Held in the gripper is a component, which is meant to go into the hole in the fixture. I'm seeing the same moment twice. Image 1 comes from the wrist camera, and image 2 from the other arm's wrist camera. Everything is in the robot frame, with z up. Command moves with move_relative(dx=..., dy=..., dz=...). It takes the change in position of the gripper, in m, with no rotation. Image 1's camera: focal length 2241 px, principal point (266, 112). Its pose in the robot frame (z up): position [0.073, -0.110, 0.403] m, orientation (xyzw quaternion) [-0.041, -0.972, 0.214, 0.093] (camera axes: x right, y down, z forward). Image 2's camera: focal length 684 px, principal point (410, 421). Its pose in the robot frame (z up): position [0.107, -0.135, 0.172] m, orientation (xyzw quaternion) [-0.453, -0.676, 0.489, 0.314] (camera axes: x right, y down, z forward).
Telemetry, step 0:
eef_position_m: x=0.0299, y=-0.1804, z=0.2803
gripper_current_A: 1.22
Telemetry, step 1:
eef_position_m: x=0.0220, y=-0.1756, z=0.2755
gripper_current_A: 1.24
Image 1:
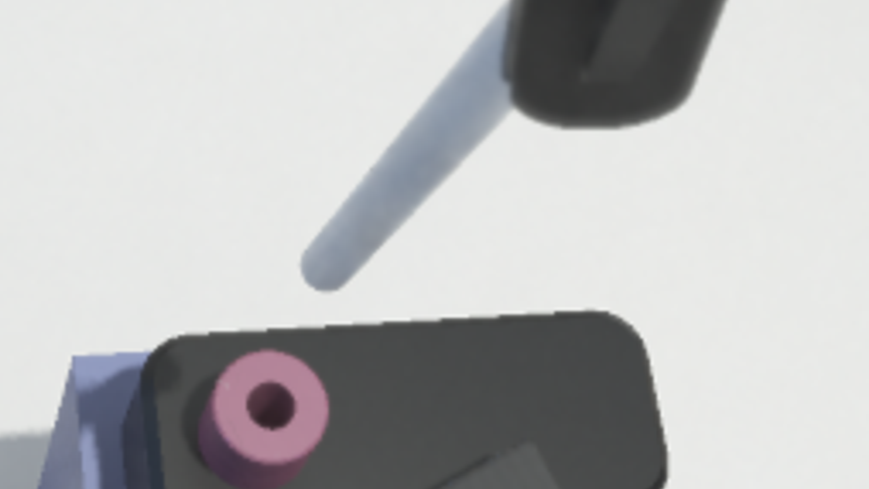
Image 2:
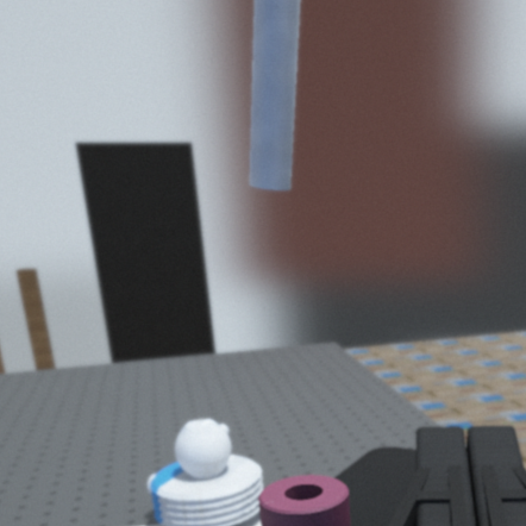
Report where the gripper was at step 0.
x=0.0299, y=-0.1804, z=0.2803

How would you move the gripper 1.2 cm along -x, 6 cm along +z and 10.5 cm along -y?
move_relative(dx=-0.0120, dy=-0.1050, dz=0.0600)
